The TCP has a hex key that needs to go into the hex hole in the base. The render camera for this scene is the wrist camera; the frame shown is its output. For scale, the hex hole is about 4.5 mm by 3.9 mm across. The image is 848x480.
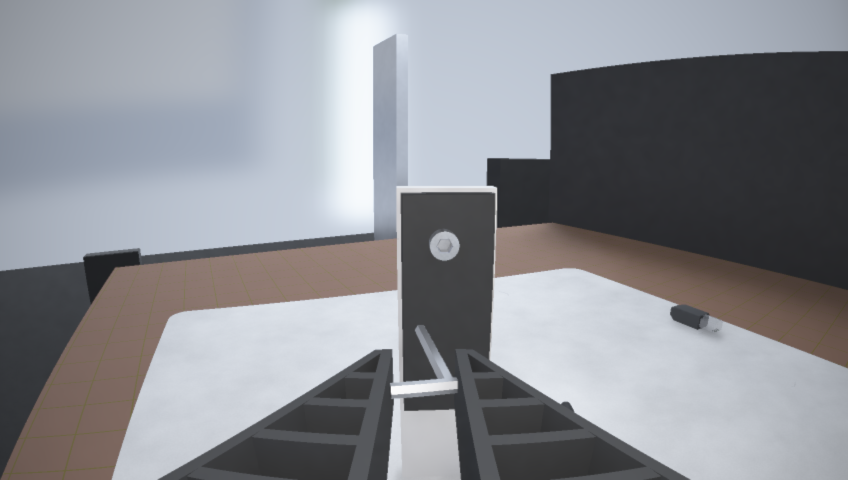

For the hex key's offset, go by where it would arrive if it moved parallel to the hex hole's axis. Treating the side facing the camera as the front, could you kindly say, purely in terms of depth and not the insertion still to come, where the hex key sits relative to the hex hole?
Behind it
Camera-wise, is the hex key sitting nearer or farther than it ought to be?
farther
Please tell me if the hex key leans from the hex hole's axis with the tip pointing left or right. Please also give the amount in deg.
8° left
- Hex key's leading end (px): (420, 329)
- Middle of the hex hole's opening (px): (444, 246)
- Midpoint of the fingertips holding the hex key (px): (423, 376)
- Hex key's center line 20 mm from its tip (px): (433, 355)
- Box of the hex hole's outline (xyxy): [437, 239, 451, 252]
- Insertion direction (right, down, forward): [-0.05, -0.19, 0.98]
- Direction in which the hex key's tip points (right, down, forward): [-0.18, -0.15, 0.97]
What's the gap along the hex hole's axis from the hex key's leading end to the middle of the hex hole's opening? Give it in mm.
Hard to tell from nearly end-on: probably 3 to 18 mm. A side view would help.
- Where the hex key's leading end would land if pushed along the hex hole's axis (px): (419, 321)
